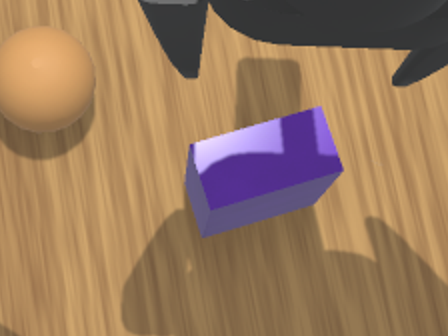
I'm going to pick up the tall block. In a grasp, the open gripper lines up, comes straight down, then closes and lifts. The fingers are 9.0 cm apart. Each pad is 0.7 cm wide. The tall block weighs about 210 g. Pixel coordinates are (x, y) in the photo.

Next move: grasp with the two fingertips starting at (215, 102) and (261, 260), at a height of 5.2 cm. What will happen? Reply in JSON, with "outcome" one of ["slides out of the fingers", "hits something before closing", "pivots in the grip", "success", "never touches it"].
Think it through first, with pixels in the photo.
Way in: clear.
The fingers overlap it by 4.7 cm from their tips.
Width at the pads: 3.4 cm
Once gripped, the pads press on it head-on.
Weight: about 210 g
Center of mass: (256, 177), 1.1 cm horizontally from the middle of where it's gripped
The pads can hold that.
Answer: {"outcome": "success"}
